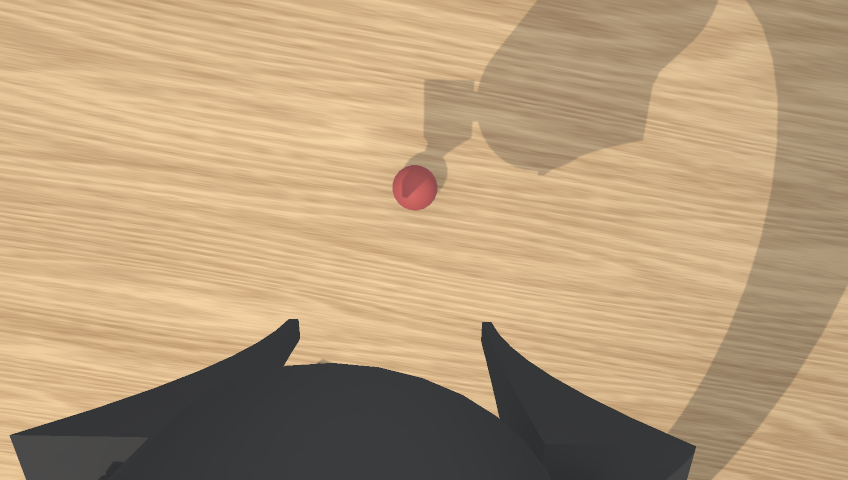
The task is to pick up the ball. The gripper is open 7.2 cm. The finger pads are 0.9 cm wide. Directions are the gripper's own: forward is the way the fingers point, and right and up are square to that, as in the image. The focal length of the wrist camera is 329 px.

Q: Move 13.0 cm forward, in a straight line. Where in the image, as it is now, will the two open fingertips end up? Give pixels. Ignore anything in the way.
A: (361, 242) and (454, 243)

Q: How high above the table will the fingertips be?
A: -1.1 cm

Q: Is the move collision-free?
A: No

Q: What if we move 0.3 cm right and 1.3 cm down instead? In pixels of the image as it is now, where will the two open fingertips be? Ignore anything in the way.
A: (308, 357) and (486, 360)

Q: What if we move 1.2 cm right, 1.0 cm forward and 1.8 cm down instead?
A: (338, 353) and (502, 356)

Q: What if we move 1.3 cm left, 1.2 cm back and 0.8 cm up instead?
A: (249, 324) and (452, 327)

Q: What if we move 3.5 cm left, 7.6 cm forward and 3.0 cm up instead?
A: (283, 216) and (404, 218)

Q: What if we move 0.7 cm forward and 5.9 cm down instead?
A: (315, 435) and (471, 438)

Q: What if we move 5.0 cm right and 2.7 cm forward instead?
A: (425, 300) and (576, 302)

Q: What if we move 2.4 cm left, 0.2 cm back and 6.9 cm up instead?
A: (209, 147) and (422, 150)

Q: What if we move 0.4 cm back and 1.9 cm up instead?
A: (291, 288) and (486, 291)
